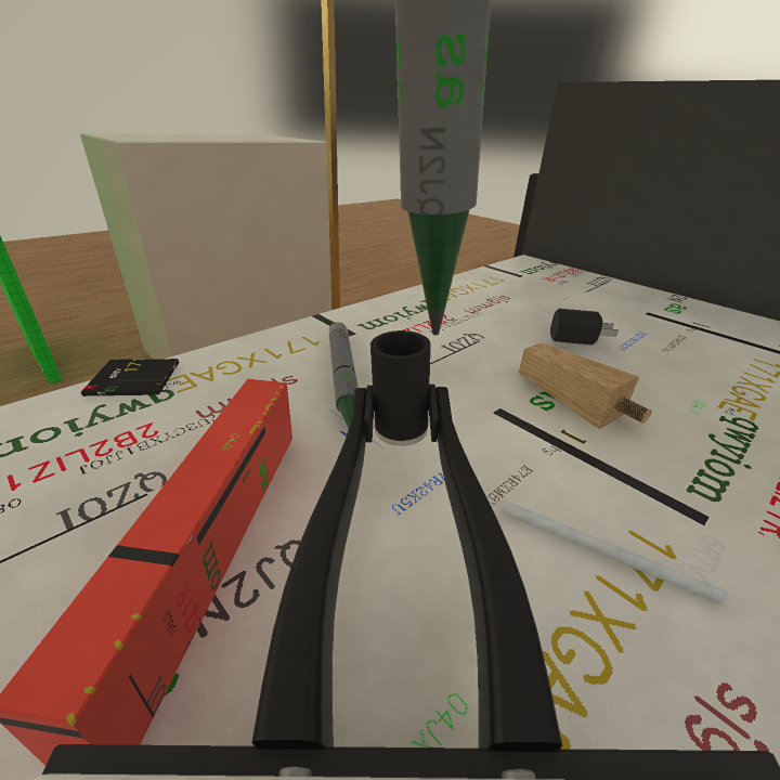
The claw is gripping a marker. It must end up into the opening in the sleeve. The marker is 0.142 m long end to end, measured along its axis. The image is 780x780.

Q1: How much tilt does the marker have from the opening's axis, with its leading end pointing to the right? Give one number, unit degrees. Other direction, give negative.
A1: +1

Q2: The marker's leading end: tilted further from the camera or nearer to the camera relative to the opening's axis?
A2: Further

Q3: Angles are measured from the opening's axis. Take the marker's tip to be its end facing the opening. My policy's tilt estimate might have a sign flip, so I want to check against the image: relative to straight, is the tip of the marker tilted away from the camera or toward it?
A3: The tip is tilted away from the camera.

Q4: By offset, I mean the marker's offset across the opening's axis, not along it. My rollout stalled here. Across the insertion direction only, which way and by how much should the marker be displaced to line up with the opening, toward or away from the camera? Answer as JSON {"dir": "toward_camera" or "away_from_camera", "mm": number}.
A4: {"dir": "away_from_camera", "mm": 29.4}

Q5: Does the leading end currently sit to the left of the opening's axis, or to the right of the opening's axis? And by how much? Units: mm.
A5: 10.2 mm right
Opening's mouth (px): (400, 343)
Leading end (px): (435, 333)
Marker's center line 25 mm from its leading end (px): (437, 233)
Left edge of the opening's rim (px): (375, 343)
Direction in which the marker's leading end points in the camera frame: [0.05, 0.79, 0.61]
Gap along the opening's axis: 18.2 mm
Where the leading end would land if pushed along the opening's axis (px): (433, 392)
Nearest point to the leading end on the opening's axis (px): (399, 291)
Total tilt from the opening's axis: 3°
